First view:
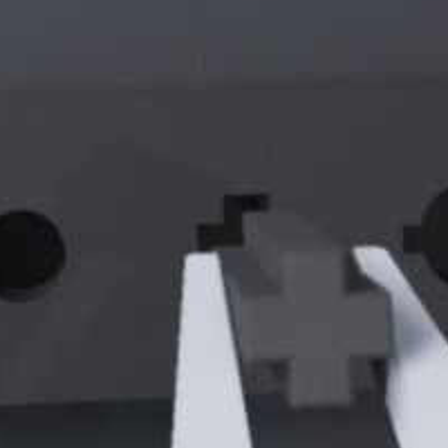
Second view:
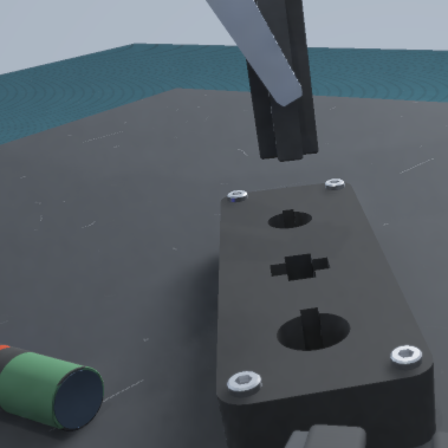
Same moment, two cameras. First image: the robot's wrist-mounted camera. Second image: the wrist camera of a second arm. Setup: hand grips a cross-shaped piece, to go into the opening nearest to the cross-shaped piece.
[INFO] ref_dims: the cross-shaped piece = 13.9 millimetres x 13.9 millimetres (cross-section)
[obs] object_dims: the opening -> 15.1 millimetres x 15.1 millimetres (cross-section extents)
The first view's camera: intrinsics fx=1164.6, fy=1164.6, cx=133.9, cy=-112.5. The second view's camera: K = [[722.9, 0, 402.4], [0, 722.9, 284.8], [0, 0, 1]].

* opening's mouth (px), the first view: (248, 246)
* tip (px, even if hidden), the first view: (268, 268)
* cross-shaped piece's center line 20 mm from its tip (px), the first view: (291, 295)
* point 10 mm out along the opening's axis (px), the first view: (257, 255)
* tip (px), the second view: (289, 153)
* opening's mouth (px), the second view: (299, 266)
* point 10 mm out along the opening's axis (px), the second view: (295, 231)
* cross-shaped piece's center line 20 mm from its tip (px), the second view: (278, 68)
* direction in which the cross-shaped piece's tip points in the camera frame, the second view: [0.06, 0.90, 0.44]
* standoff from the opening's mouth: 29.6 mm
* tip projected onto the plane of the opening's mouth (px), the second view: (303, 264)
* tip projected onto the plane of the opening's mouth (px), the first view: (239, 240)
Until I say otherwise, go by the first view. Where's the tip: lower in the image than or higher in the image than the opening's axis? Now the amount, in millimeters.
0.9 mm higher
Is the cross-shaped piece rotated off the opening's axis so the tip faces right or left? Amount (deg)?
1° right
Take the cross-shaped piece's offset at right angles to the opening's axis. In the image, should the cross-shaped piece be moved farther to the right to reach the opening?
Yes
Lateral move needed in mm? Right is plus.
1.3 mm
